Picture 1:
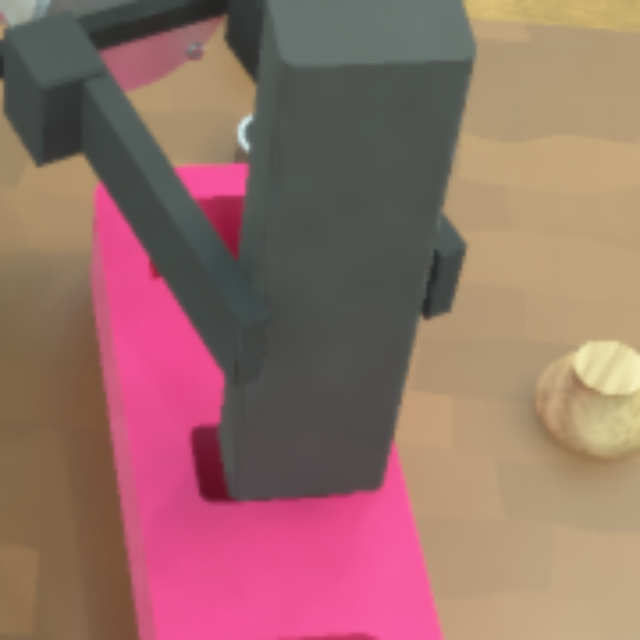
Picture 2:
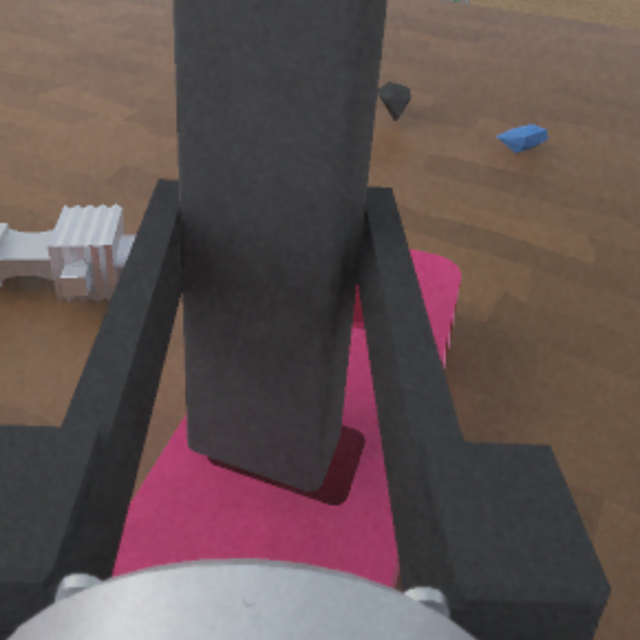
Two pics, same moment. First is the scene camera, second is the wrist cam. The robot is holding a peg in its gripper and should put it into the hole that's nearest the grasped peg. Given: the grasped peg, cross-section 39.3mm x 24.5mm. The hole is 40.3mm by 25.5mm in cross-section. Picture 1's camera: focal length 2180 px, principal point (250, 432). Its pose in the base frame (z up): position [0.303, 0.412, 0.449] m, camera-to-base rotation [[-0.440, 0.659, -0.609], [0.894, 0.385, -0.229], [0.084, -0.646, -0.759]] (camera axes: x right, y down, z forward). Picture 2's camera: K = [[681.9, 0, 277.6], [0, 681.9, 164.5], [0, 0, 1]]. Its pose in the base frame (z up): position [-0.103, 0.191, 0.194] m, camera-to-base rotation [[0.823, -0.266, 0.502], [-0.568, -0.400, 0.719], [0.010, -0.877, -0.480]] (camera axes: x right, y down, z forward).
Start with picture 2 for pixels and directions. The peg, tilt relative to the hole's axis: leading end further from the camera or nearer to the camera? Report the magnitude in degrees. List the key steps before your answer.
Leading end at (265, 436)
50 mm back along its center line: (270, 293)
If it were straight, that would be at (265, 298)
The difference has a component of 5.0 px further from the camera
At about 2.61 px/mm, that's 5.0 / 2.61 = 1.9 mm
Its tail end leans asin(1.9 / 50) = 2° that way, so its leading end points nearer to the camera
Final answer: nearer, 2°

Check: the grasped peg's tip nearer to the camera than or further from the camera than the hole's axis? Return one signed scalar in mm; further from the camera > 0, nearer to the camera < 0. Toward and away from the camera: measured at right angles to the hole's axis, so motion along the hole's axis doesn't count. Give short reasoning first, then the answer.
Picture 2: leading end at (265, 436), hole at (286, 446)
Picture 1: leading end at (300, 456), hole at (274, 459)
Let g be the gap along the axis, d the offset away from picture 2's camera, and s the offset to the right in picture 2
s ≈ -6.2 mm
In picture 2 it looks 2.4 mm out along the axis: 0.63 g + 0.78 d + 0.02 s = 2.4
In picture 1 it looks 1.7 mm out along the axis: 0.64 g - 0.62 d - 0.44 s = 1.7
Solving: g = 0.9 mm, d = 2.5 mm
Final answer: 2.5

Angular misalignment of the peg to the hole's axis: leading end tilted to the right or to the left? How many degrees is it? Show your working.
Leading end at (265, 436)
50 mm back along its center line: (270, 293)
If it were straight, that would be at (265, 298)
The difference has a component of 5.3 px to the right
At about 4.02 px/mm, that's 5.3 / 4.02 = 1.3 mm
Its tail end leans asin(1.3 / 50) = 1° that way, so its leading end points to the left
Final answer: left, 1°

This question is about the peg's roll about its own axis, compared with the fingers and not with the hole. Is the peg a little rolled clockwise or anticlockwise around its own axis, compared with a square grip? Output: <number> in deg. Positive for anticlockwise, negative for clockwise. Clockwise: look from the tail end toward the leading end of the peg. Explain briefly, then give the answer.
Across its leading end, its midline runs from (202, 415) to (331, 458)
Square in the fingers, that would run from (195, 433) to (334, 439)
So it's rolled about 20° clockwise
Final answer: -20
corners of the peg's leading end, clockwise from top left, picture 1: (216, 423), (369, 413), (386, 490), (229, 502)
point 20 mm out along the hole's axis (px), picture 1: (281, 407)
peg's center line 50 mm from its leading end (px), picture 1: (321, 326)
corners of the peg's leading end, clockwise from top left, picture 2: (220, 387), (343, 426), (318, 495), (182, 447)
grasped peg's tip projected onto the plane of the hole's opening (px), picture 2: (265, 438)
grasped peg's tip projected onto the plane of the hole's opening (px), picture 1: (300, 459)
